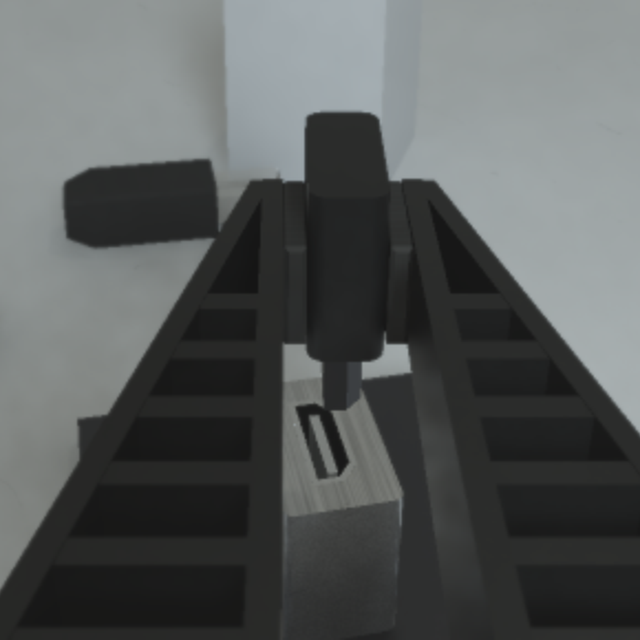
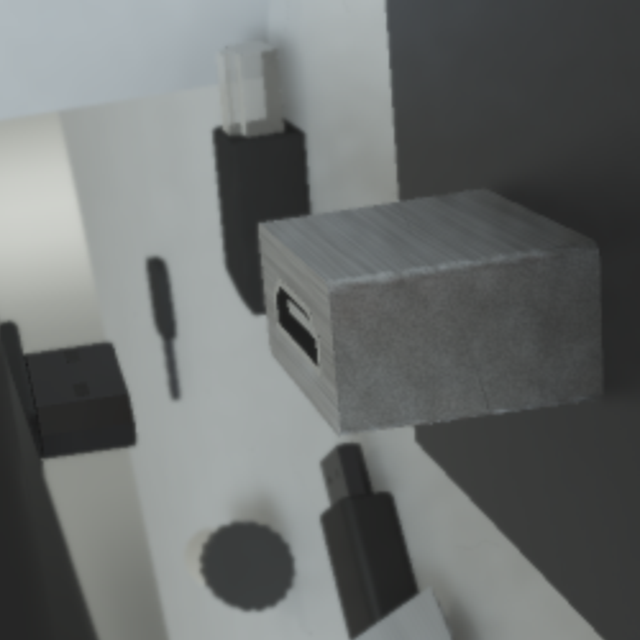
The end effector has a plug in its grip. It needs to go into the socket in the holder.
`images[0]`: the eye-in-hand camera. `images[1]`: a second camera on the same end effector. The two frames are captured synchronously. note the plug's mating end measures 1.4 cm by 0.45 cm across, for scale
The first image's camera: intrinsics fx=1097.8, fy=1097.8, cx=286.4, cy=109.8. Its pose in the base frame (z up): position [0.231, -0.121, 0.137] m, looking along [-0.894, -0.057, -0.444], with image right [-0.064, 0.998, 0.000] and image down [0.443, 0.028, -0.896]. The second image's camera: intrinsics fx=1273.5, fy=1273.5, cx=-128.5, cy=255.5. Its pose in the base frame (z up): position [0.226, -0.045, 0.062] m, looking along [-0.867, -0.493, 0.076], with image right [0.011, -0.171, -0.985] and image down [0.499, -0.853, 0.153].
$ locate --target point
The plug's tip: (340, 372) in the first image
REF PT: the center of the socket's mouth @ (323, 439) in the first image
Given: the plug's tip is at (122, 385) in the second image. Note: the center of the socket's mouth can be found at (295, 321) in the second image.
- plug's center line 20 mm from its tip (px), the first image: (343, 232)
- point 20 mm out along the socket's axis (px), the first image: (325, 320)
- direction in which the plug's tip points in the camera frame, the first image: [0.00, 0.90, 0.44]
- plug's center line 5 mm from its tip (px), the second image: (71, 393)
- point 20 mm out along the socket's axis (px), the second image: (102, 350)
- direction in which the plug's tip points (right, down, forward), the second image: [0.98, -0.15, -0.08]
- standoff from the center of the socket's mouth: 19.4 mm
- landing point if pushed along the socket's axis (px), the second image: (324, 356)
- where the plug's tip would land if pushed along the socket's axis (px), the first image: (336, 490)
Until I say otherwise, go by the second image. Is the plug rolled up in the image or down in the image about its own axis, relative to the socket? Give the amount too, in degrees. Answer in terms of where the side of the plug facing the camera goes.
down, 11.7 degrees
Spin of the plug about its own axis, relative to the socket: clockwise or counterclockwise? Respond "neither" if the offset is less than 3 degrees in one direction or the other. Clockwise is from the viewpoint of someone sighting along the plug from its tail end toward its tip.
clockwise
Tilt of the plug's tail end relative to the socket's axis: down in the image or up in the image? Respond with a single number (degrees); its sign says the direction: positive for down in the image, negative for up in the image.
0.0
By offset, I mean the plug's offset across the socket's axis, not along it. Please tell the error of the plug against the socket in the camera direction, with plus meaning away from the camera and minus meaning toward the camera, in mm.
-8.7 mm
